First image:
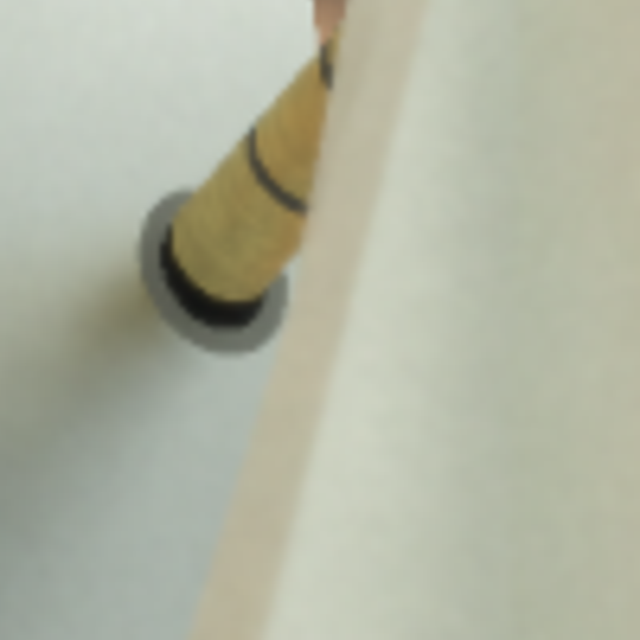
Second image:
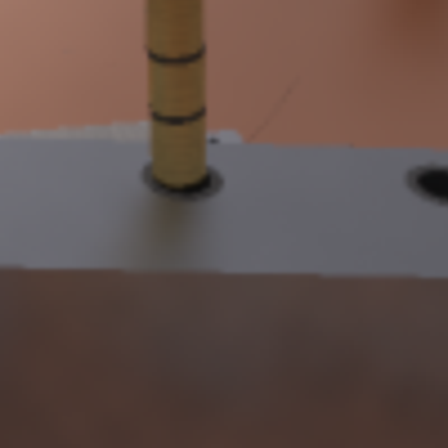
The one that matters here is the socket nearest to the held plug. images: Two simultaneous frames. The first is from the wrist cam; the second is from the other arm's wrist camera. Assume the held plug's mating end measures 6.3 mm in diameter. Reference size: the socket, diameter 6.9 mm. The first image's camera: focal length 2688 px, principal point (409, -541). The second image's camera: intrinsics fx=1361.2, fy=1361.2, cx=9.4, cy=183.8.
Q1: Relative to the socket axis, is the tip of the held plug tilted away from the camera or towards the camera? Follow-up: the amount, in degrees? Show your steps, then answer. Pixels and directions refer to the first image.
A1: Tip at (213, 259)
10 mm back along its center line: (306, 154)
If it were straight, that would be at (314, 179)
The difference has a component of 10.2 px away from the camera
At about 13.8 px/mm, that's 10.2 / 13.8 = 0.7 mm
Its rear end leans asin(0.7 / 10) = 4° that way, so its tip points towards the camera
=> 4 degrees towards
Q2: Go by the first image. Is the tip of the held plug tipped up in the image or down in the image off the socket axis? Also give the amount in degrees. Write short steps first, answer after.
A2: Tip at (213, 259)
10 mm back along its center line: (306, 154)
If it were straight, that would be at (314, 179)
The difference has a component of 24.3 px up in the image
At about 19.21 px/mm, that's 24.3 / 19.21 = 1.3 mm
Its rear end leans asin(1.3 / 10) = 7° that way, so its tip points down in the image
=> 7 degrees down
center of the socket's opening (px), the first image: (213, 270)
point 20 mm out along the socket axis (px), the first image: (424, 104)
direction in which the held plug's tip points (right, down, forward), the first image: [-0.53, 0.70, 0.48]
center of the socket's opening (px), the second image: (181, 178)
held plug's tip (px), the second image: (179, 176)
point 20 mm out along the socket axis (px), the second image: (203, 22)
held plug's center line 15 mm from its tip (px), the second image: (176, 63)
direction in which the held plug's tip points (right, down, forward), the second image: [0.09, 0.83, 0.55]
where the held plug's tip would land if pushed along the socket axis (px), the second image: (178, 179)
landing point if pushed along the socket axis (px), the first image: (209, 262)
